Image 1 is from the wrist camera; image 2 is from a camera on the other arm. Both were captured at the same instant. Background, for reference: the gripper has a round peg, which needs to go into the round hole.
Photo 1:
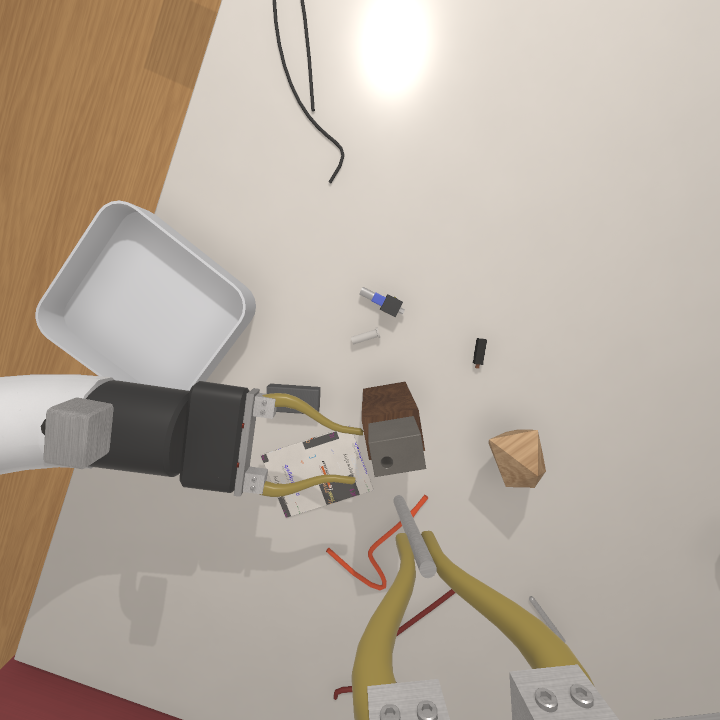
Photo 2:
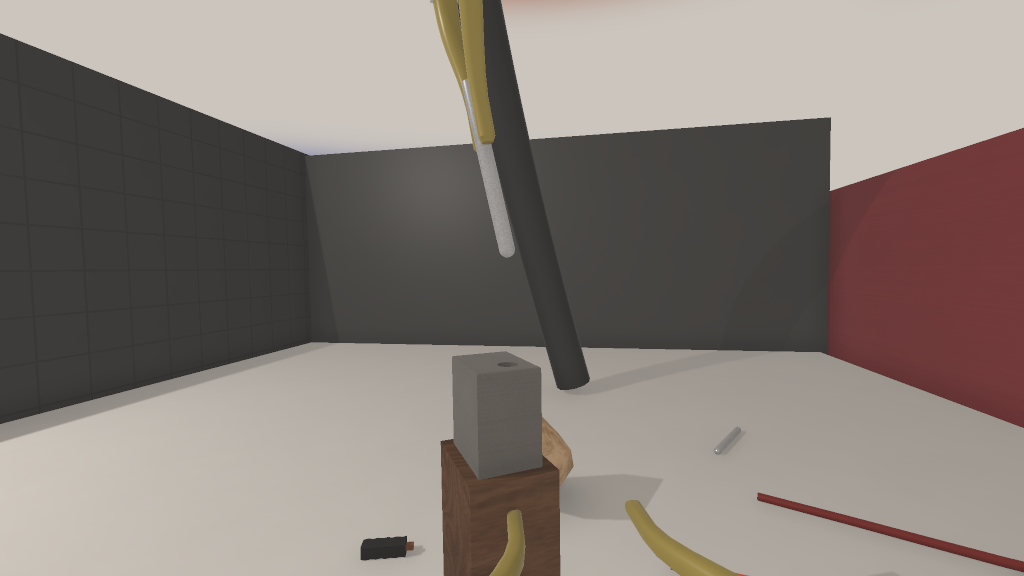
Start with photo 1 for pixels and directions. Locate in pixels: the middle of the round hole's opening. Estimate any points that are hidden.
(386, 462)

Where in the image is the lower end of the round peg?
(398, 499)

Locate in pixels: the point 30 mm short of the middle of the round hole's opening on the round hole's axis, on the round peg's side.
(389, 483)

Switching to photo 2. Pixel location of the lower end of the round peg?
(508, 257)

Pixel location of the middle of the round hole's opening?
(508, 364)

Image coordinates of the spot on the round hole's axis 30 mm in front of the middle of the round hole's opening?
(506, 291)

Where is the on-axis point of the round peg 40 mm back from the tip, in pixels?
(487, 163)

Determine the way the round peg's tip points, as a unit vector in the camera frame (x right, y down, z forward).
[0.22, 0.98, 0.02]

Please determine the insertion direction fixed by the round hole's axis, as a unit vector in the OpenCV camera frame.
[0.02, 1.00, 0.04]

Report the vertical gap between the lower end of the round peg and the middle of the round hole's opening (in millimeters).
44.0 mm

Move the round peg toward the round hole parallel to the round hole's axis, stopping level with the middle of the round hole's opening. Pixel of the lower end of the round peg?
(510, 361)

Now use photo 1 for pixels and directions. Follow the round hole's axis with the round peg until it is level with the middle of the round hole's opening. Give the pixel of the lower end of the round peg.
(392, 465)

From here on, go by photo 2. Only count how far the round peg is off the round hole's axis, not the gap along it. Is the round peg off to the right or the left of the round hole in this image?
The right

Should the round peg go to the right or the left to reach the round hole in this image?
The left

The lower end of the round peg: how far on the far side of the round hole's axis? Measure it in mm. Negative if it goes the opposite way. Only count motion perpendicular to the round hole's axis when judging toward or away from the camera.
4.6

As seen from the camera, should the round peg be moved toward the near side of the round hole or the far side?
near

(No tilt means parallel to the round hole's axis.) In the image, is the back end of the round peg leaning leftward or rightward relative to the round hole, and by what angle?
Leftward, 12°

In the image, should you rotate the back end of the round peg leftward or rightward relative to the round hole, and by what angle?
Rightward, 12°

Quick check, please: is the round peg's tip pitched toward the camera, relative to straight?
Yes

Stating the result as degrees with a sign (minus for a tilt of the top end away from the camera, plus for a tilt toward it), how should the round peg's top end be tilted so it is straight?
+2°

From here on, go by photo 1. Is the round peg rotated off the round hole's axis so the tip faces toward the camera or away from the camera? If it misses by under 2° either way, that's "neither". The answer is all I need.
away

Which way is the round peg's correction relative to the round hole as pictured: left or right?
Left

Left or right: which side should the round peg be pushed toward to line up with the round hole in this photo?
left
